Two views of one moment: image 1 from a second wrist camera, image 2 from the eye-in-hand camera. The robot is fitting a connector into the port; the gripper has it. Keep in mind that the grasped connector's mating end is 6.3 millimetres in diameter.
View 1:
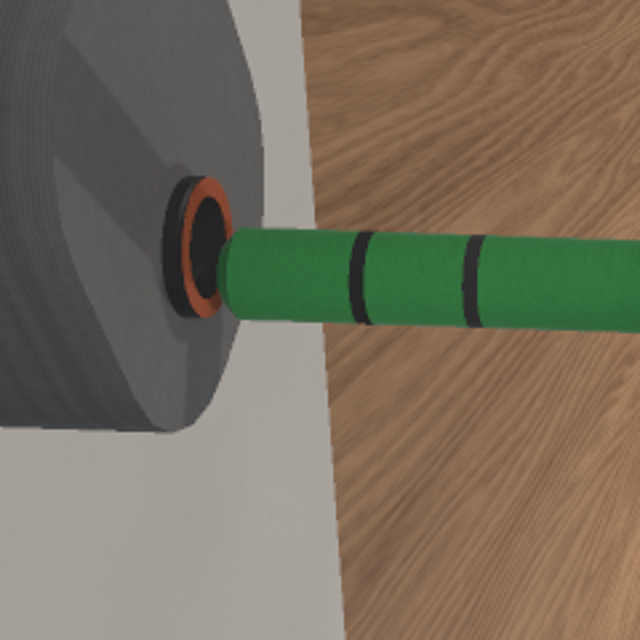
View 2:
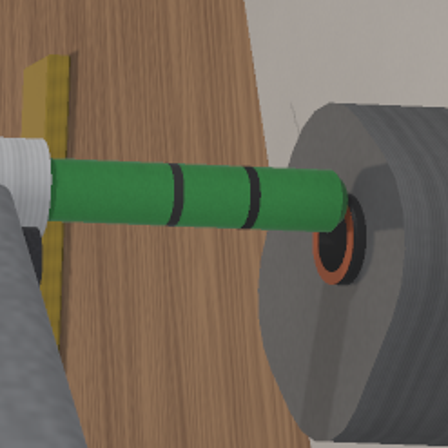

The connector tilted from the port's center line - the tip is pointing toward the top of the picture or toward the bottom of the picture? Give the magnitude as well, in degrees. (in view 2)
0 deg
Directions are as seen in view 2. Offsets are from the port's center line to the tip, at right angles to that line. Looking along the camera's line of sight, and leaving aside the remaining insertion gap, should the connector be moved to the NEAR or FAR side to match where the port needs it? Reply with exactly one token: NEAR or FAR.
FAR
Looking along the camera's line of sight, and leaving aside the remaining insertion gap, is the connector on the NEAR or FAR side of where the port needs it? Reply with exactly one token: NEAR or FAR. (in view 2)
NEAR
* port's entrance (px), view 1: (208, 247)
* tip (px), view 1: (228, 273)
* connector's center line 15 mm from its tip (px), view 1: (450, 280)
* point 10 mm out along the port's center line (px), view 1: (360, 253)
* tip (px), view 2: (337, 201)
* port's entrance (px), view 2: (332, 238)
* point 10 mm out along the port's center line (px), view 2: (234, 234)
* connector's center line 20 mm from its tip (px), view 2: (139, 193)
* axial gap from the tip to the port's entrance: 0.2 mm
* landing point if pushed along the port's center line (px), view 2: (339, 201)
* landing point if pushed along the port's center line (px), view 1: (226, 273)
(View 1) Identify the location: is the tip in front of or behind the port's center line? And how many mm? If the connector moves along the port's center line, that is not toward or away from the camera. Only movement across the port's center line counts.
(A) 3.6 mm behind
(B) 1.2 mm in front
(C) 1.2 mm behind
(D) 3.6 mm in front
A
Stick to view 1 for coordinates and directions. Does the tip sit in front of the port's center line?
no
